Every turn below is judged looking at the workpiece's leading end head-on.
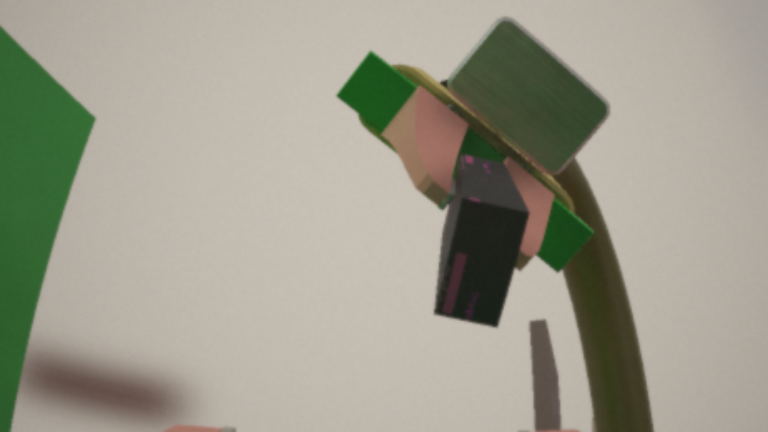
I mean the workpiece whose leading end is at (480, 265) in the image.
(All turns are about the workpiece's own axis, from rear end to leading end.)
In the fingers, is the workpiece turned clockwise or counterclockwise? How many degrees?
counterclockwise, 26.4°
